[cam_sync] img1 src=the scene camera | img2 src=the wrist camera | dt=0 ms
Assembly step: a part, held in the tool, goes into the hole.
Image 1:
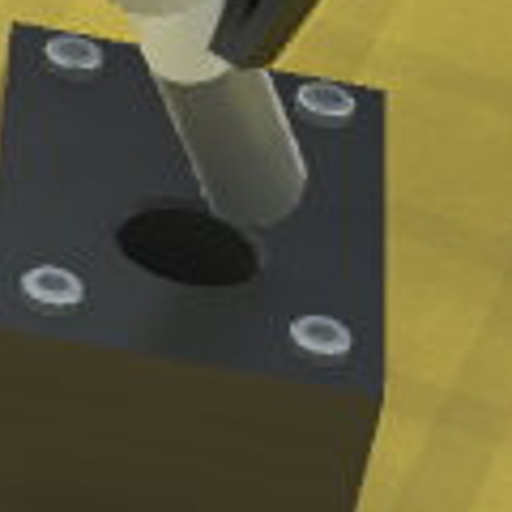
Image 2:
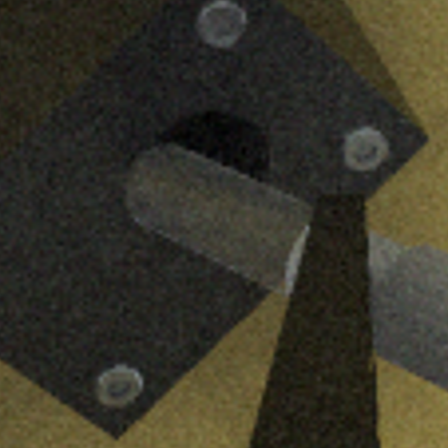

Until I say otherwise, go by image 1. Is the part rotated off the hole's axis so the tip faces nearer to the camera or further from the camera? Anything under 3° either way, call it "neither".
further
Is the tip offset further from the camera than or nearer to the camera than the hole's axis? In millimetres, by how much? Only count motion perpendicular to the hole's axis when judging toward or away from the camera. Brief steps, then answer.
Image 1: tip at (257, 188), hole at (189, 241)
Image 2: tip at (153, 182), hole at (208, 165)
Let g be the gap along the axis, d the offset away from image 1's camera, and s the offset to the right in image 1
s ≈ 4.4 mm
In image 1 it looks 5.6 mm out along the axis: 0.85 g + 0.53 d = 5.6
In image 2 it looks -5.7 mm across the axis (right is positive): -0.93 d - 0.37 s = -5.7
Solving: g = 3.9 mm, d = 4.4 mm
Final answer: further, 4.4 mm
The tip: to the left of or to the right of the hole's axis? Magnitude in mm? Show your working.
Tip at (257, 188), hole at (189, 241)
Gap along the axis ≈ 3.9 mm
Pushed straight in, it lands at (248, 226)
Its miss has a component of 53.6 px to the right
Scale that way ≈ 12.12 px/mm
Offset = 53.6 / 12.12 = 4.4 mm
Final answer: right, 4.4 mm
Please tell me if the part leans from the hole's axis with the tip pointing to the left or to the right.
right
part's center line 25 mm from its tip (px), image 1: (188, 20)
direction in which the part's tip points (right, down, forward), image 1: [0.26, 0.53, 0.81]
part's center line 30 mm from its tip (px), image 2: (378, 287)
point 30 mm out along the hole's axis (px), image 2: (263, 323)
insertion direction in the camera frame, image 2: [-0.30, -0.34, 0.89]
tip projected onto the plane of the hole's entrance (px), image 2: (148, 164)
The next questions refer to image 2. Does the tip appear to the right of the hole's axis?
no
